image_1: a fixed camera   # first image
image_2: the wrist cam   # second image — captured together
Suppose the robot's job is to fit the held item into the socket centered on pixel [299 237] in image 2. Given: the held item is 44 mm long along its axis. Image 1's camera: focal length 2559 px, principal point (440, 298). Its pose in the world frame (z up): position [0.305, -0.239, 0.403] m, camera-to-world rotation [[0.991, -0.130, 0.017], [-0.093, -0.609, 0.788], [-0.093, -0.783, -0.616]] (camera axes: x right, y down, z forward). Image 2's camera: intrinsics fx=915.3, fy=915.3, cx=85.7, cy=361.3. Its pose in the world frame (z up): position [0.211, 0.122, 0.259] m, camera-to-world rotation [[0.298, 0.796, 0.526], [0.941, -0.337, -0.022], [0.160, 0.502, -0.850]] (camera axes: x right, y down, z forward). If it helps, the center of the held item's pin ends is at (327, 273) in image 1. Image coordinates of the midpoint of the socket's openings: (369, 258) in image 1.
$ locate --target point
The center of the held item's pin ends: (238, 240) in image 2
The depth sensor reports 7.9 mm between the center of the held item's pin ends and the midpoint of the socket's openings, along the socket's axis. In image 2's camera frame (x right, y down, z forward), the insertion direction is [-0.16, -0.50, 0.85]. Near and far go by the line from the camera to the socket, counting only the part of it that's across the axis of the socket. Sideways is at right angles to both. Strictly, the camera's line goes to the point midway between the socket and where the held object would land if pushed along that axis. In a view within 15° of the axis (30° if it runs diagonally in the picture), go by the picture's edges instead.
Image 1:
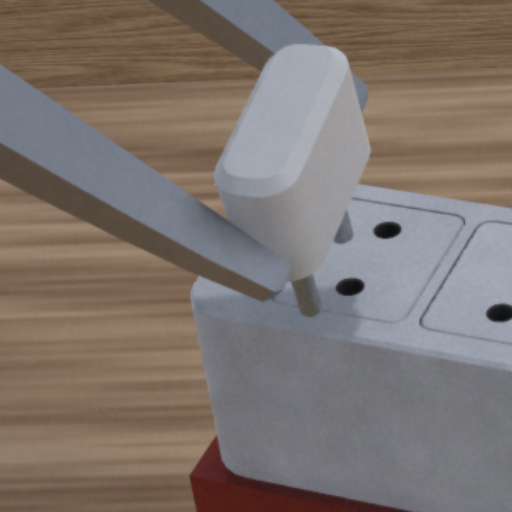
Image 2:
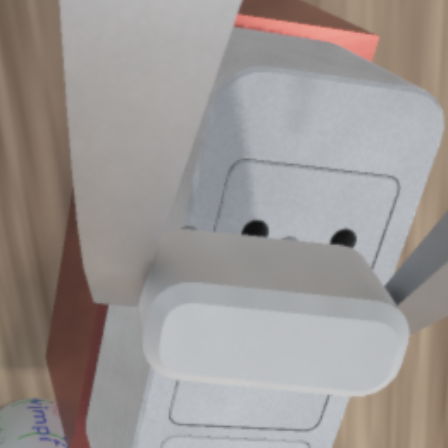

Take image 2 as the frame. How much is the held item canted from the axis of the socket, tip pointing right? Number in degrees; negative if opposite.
6

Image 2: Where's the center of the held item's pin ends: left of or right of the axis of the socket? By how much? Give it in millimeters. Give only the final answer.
left, 9.2 mm

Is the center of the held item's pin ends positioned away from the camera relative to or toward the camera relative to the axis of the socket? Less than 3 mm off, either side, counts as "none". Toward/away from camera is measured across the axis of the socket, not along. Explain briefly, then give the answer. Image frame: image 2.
Image 2: tip at (238, 240), socket at (299, 237)
Image 1: tip at (327, 273), socket at (369, 258)
Let g be the gap along the axis, d the offset away from image 2's camera, and s the offset to the right in image 2
s ≈ -9.2 mm
In image 2 it looks -7.2 mm out along the axis: 0.53 g + 0.85 d + 0.04 s = -7.2
In image 1 it looks -1.8 mm out along the axis: 0.8 g + 0.24 d + 0.55 s = -1.8
Solving: g = 8.0 mm, d = -13.0 mm
Answer: toward

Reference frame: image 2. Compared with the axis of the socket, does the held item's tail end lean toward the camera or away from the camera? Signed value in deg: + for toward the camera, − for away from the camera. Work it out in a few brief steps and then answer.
If it were straight, the held item would be seen about 30° from end-on
It's seen about 22° from end-on
Its tail end leans 30 - 22 = 8° toward the camera, so its tip points away from the camera
Answer: 8

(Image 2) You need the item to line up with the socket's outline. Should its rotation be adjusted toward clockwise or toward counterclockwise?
It should be adjusted toward clockwise.

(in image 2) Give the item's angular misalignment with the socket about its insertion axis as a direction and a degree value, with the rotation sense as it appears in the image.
anticlockwise 3 deg
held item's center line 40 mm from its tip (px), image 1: (283, 124)
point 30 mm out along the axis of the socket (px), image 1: (351, 133)
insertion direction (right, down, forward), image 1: [0.09, 0.78, 0.62]
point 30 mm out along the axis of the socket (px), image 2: (362, 305)
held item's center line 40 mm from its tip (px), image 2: (273, 337)
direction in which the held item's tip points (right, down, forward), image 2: [0.01, -0.47, 0.88]
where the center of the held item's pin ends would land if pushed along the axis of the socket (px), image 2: (226, 225)
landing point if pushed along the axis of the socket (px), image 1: (332, 305)

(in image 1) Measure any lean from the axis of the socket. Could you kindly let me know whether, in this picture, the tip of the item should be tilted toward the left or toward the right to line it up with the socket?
The tip should be tilted toward the left.

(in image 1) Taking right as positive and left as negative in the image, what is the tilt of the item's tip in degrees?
5°

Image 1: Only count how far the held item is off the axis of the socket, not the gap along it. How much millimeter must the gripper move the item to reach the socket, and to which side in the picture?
8.4 mm to the right

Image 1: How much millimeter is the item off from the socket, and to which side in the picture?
8.4 mm to the left
